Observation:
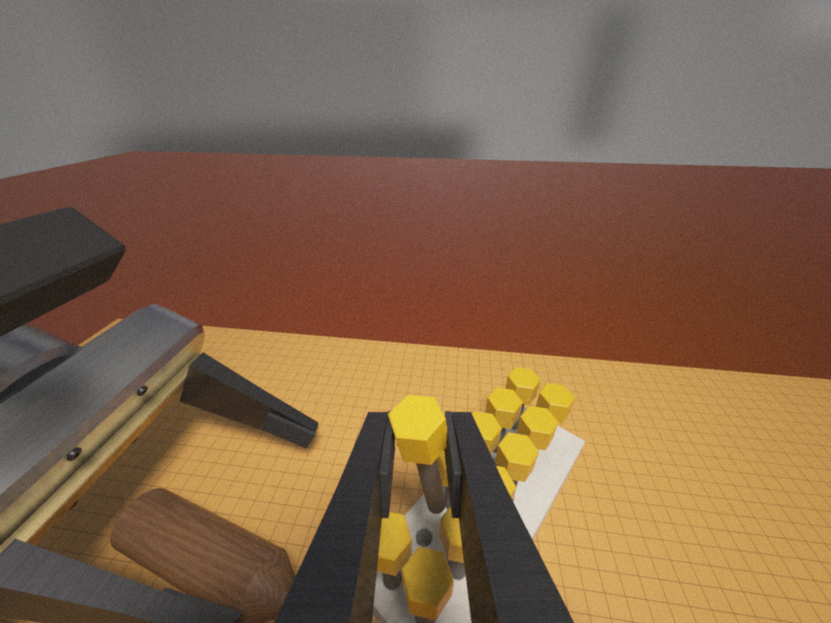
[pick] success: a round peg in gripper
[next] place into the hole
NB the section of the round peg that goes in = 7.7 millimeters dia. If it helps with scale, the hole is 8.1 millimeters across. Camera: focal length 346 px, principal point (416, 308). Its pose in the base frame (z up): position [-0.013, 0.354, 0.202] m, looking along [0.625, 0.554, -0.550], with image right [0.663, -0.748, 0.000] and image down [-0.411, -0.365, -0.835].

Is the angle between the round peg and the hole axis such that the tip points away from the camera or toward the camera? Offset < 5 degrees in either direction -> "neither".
neither
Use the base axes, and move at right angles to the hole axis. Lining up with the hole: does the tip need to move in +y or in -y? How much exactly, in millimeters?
+y, 6.5 mm
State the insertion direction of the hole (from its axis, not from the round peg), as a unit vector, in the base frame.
[0.00, 0.00, -1.00]
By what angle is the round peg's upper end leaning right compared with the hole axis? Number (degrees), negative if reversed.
-8
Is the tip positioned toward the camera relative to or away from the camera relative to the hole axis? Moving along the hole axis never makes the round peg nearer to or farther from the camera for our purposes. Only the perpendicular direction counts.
toward
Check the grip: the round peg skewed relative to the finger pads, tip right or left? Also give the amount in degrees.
right, 8 degrees
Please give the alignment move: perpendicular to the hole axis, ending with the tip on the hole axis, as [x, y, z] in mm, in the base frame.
[0.7, 6.5, 0.0]
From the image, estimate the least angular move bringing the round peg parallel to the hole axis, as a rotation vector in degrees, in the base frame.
[5, 7, 0]
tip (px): (436, 504)
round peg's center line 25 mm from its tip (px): (428, 471)
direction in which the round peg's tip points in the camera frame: [0.14, 0.80, 0.58]
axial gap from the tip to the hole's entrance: 39.6 mm
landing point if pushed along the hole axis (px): (433, 548)
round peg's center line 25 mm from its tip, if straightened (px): (438, 468)
